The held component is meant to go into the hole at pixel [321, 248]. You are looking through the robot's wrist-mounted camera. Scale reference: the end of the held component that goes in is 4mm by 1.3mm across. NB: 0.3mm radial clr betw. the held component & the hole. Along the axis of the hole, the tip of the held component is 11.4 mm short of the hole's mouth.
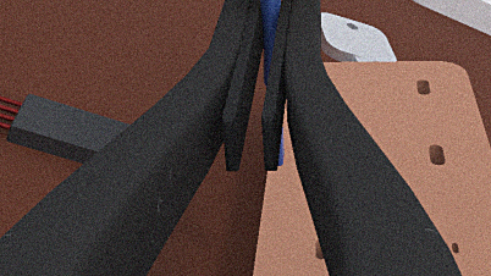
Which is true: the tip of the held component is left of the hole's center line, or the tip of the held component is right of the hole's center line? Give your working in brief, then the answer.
Tip at [279, 158], hole at [321, 248]
Gap along the axis ≈ 11.4 mm
Pushed straight in, it lands at [282, 220]
Its miss has a component of 37.9 px left
Scale that way ≈ 6.5 px/mm
Offset = 37.9 / 6.5 = 5.8 mm
Answer: left

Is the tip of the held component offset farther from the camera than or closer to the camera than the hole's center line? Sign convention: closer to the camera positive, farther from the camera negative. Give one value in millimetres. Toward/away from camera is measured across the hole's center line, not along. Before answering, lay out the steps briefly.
Tip at [279, 158], hole at [321, 248]
Gap along the axis ≈ 11.4 mm
Pushed straight in, it lands at [282, 220]
Its miss has a component of 30.8 px farther from the camera
Scale that way ≈ 4.28 px/mm
Offset = 30.8 / 4.28 = 7.2 mm
Answer: -7.2
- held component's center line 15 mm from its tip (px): [274, 71]
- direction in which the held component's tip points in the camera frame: [0.03, 0.93, 0.37]
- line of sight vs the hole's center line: 50°
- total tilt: 0°
